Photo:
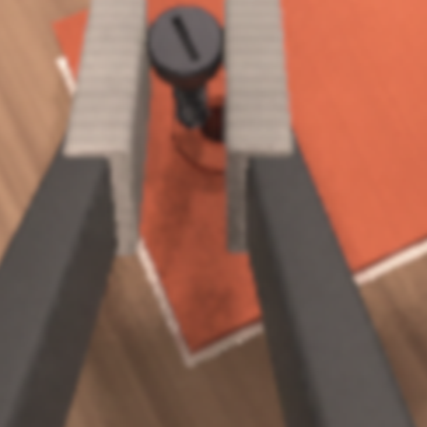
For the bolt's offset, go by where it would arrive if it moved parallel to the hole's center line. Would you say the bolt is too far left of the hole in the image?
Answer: Yes

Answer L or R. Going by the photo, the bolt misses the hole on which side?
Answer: L

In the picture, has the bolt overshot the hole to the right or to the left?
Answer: It has overshot to the left.

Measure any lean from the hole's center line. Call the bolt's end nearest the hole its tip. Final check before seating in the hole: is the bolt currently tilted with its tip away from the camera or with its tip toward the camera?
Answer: It is tilted with its tip 4° toward the camera.

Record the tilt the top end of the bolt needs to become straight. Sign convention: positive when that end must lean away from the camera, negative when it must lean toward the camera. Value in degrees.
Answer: -4°
